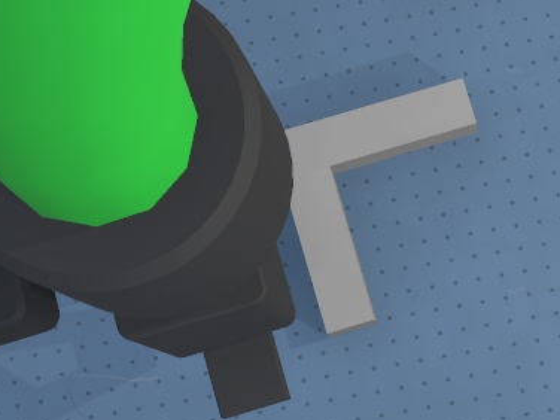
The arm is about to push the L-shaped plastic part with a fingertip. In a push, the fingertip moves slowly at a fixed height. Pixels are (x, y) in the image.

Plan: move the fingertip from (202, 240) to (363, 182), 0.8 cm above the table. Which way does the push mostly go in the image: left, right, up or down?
right

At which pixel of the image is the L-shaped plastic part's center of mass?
(355, 185)

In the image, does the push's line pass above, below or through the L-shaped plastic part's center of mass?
Through it

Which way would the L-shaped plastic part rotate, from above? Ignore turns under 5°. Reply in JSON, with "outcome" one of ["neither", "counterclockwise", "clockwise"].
{"outcome": "neither"}
